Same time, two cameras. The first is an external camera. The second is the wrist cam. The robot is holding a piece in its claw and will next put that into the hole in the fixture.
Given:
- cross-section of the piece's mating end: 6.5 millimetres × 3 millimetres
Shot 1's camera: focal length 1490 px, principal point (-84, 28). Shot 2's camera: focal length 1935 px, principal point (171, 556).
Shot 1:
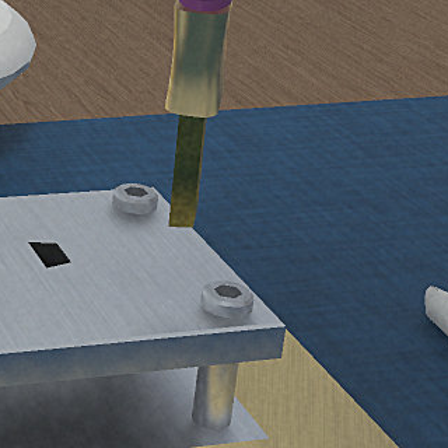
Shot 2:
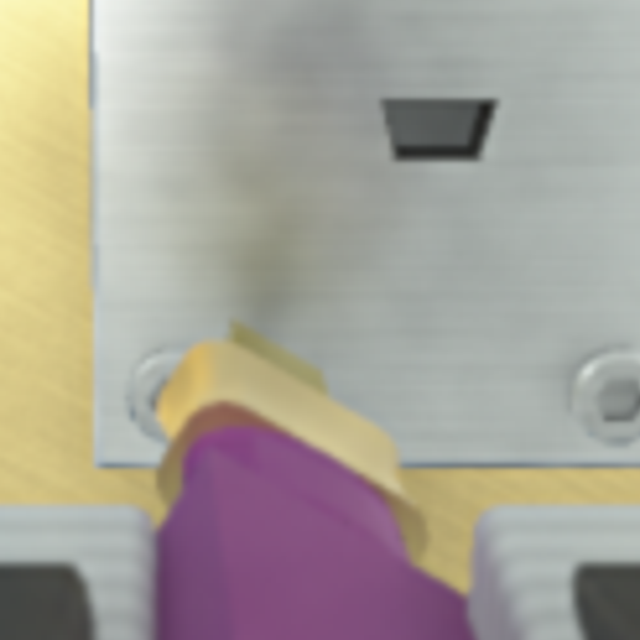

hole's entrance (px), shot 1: (50, 253)
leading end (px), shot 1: (183, 218)
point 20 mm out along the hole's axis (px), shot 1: (63, 115)
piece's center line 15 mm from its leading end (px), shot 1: (194, 108)
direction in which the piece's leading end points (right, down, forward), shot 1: [-0.03, 0.95, 0.33]
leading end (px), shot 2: (264, 363)
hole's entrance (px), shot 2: (438, 130)
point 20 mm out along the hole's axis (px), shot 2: (485, 181)
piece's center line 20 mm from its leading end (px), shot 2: (282, 453)
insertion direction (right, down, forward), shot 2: [0.00, -0.35, 0.94]
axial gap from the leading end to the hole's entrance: 9.8 mm
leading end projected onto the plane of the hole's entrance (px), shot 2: (258, 326)
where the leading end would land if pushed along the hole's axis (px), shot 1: (174, 287)
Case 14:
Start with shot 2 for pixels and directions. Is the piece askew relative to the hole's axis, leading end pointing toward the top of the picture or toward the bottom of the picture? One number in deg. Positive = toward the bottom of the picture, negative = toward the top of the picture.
1
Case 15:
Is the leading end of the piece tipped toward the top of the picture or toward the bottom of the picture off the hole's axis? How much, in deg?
1 degree down
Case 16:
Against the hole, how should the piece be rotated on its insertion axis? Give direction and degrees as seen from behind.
Anticlockwise 31°
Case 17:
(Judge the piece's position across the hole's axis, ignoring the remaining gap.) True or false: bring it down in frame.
False
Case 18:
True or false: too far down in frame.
True
